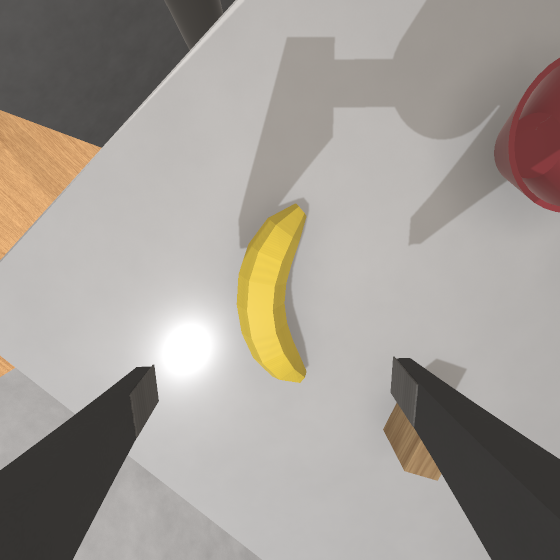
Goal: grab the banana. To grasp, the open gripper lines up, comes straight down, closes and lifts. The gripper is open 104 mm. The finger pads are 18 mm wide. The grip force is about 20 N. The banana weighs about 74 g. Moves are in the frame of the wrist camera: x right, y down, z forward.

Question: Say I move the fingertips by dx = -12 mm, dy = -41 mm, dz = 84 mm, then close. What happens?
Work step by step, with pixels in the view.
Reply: Open fingertips: (188, 285) and (332, 281)
Their height above the table: 6 mm
Way in: clear.
The fingers overlap it by 23 mm from their tips.
Width at the pads: 36 mm
Once gripped, the pads press on it about 5° from head-on.
Weight: about 74 g
Center of mass: (270, 303), 16 mm horizontally from the middle of where it's gripped
The pads can hold that.
Answer: It's held firmly, and lifts cleanly.
